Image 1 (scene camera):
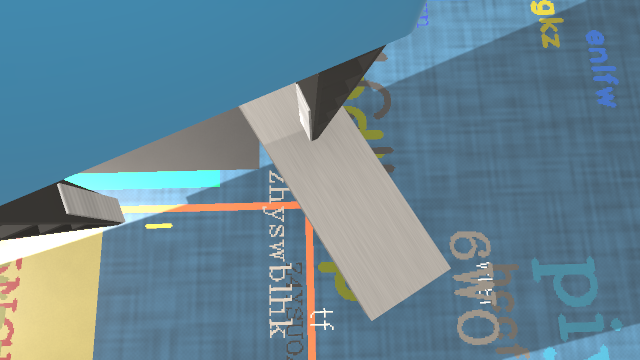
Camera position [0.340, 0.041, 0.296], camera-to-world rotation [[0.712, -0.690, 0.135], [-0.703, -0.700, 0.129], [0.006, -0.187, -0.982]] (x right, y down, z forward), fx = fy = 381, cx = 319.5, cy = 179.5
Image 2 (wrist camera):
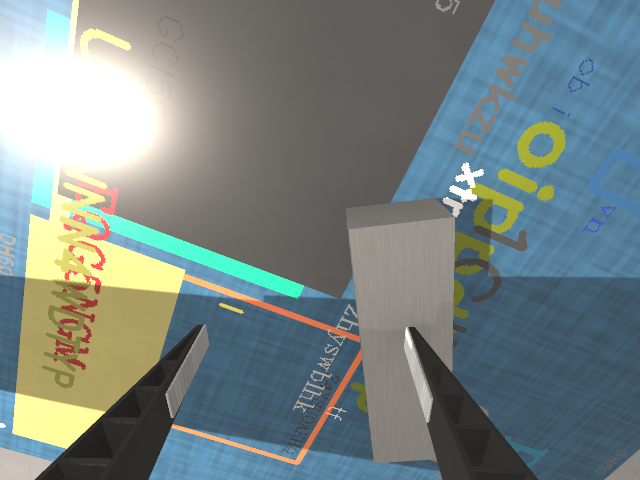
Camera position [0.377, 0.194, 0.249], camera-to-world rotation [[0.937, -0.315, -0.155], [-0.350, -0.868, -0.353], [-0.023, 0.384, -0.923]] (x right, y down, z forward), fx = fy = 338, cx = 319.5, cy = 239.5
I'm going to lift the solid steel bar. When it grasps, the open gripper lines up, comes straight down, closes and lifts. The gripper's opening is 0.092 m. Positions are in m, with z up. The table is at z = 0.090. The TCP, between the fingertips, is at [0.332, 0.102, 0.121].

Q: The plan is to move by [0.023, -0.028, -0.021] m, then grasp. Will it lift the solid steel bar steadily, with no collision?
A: Yes.

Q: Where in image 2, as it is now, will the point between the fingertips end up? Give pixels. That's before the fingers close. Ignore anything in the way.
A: [365, 339]

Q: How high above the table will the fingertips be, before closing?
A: 0.011 m

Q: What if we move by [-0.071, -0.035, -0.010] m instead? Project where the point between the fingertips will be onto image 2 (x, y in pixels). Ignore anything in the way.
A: [211, 407]

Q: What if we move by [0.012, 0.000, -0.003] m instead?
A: [329, 325]

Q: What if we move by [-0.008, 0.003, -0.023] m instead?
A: [292, 307]
